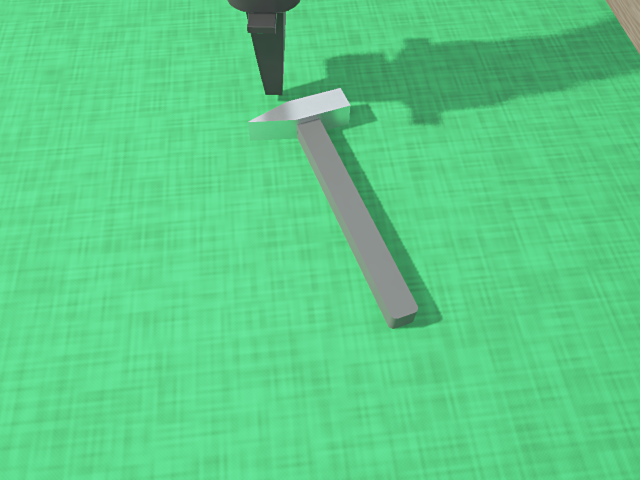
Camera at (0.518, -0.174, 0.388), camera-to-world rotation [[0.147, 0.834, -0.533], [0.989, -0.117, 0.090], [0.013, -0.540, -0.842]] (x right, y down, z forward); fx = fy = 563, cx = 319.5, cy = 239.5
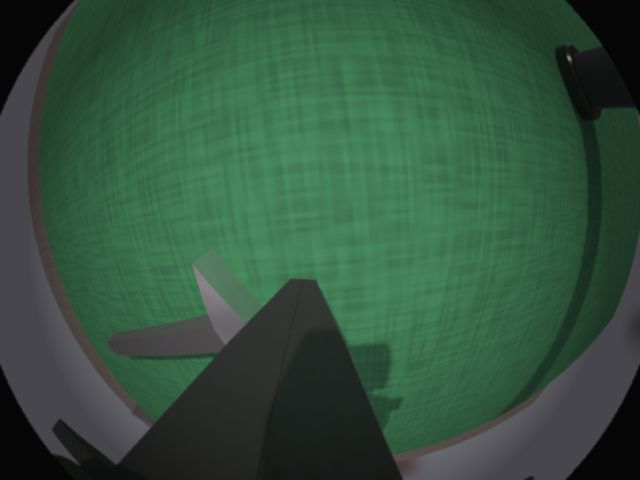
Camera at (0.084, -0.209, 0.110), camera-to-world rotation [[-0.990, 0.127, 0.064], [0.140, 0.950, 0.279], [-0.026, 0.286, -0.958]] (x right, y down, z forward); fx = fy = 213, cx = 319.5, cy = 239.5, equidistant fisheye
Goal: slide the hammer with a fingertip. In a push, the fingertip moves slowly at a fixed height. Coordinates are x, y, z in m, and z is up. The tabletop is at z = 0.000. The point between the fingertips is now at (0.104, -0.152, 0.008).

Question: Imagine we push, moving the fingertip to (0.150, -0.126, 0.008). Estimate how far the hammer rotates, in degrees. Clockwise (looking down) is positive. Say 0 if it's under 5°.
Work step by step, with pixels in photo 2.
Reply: The push goes from (303, 290) to (242, 329).
In photo 2, it goes mostly left.
The center of mass is at (230, 335).
The push's line passes through the center of mass.
Pushing left, through the center of mass, slides it with almost no turn.
Answer: 0
